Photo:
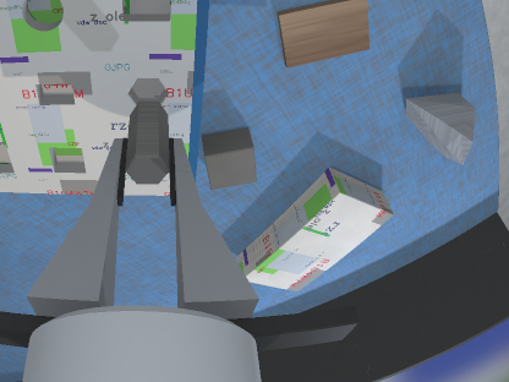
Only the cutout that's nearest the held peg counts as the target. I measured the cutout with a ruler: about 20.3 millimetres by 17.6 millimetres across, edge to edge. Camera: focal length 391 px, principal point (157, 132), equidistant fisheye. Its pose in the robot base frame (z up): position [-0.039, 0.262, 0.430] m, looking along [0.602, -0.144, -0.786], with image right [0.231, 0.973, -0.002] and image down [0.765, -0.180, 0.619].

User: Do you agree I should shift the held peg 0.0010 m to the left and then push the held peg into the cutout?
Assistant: Yes. It's already straight, so go ahead.

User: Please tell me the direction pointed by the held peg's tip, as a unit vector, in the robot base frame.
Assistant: [0.00, 0.00, -1.00]

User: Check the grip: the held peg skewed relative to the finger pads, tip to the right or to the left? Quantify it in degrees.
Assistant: 0°

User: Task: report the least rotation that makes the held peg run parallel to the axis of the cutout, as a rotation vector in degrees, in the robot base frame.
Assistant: [0, 0, 0]

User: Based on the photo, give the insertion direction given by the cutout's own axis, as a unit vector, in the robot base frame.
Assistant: [0.00, 0.00, -1.00]

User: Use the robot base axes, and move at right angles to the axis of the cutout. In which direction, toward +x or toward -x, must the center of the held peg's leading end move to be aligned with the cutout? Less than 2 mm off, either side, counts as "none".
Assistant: none
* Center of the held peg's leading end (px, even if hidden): (149, 114)
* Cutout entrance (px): (147, 93)
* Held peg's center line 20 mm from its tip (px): (148, 141)
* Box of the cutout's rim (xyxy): [128, 78, 166, 108]
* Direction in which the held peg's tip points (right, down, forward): [0.00, -0.62, 0.79]
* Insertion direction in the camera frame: [0.00, -0.62, 0.79]
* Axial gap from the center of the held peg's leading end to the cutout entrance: 0.0172 m
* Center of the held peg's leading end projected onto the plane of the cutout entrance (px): (149, 94)
